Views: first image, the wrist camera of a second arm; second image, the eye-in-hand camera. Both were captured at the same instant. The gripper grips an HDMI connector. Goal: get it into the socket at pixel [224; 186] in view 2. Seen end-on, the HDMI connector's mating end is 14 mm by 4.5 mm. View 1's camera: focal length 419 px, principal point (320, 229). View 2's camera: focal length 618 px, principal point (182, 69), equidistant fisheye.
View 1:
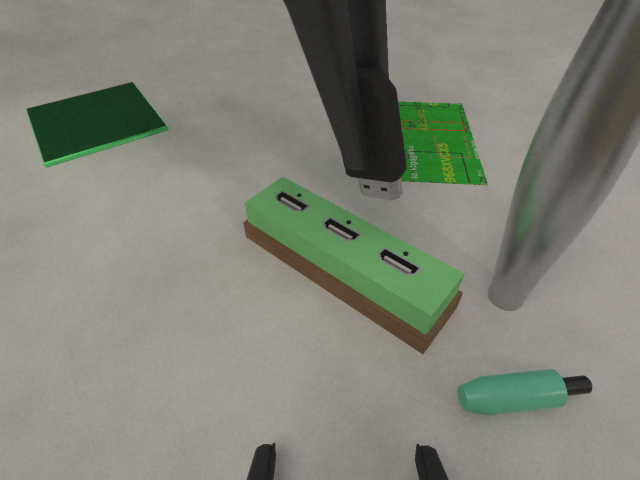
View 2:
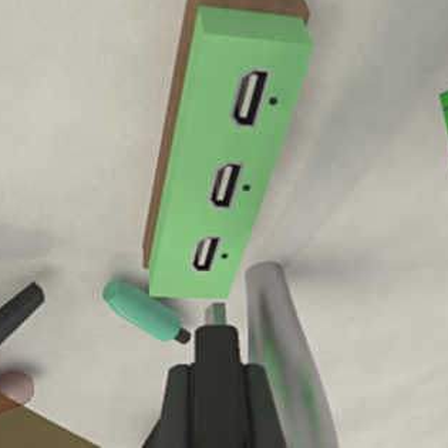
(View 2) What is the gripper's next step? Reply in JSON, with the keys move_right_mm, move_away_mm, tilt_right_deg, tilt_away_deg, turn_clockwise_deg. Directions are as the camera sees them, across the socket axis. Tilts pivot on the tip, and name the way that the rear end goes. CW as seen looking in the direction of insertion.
{"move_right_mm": 6.5, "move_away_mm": -15.9, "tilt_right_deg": 2, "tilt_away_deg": 14, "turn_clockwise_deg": 9}
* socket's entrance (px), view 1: (340, 229)
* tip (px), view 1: (380, 194)
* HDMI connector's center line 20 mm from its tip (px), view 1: (370, 140)
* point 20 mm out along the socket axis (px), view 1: (341, 190)
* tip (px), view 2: (214, 323)
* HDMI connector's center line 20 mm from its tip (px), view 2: (217, 390)
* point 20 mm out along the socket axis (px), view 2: (234, 250)
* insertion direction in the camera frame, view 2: [-0.06, -0.57, 0.82]
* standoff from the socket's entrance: 28 mm
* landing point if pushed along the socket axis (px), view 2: (204, 231)
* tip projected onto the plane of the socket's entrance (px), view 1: (373, 253)

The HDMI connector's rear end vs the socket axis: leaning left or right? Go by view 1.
left

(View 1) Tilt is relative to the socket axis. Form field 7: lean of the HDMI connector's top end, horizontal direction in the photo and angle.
Left, 14°

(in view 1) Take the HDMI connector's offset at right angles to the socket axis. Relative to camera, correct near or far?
Far

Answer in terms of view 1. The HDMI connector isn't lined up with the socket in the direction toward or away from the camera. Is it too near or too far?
Too near

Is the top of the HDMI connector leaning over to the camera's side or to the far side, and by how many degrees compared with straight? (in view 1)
To the far side, 2 degrees.

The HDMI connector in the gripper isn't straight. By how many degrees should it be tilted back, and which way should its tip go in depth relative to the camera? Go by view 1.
2°, tip away from the camera
